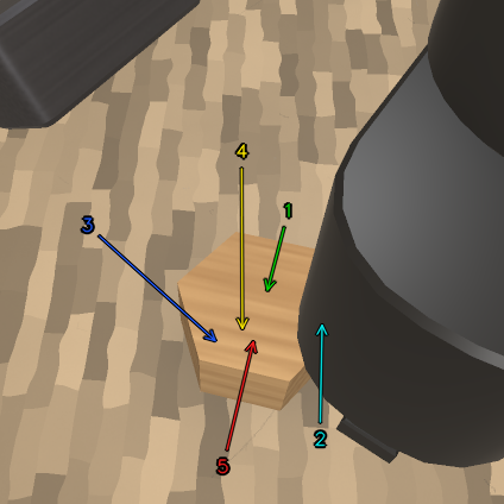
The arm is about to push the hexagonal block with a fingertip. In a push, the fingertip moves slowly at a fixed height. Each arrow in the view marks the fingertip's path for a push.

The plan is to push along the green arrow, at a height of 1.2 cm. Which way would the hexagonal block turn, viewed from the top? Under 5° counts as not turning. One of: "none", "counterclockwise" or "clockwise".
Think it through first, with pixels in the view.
The push goes from (284, 227) to (267, 289).
In the view, it goes mostly down.
The center of mass is at (257, 320). Projected to the push's height, it's at (257, 325).
The push's line passes through the center of mass.
Pushing down, through the center of mass, slides it with almost no turn.
Answer: none
